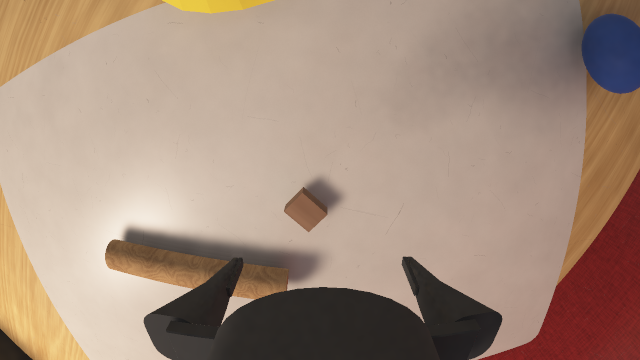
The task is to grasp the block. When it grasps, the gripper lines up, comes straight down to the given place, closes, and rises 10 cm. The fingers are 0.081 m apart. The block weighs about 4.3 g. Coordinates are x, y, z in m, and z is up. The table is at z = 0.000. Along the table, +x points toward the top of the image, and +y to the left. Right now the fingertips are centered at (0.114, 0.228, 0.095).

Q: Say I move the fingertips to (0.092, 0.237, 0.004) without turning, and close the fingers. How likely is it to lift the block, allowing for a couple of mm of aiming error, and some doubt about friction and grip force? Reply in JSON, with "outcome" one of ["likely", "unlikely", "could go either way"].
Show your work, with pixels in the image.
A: Open fingertips: (261, 221) and (361, 221)
Their height above the table: 0.004 m
Way in: clear.
The fingers overlap it by 0.010 m from their tips.
They meet a corner or a slope.
That's too steep for friction to hold.
Answer: {"outcome": "unlikely"}
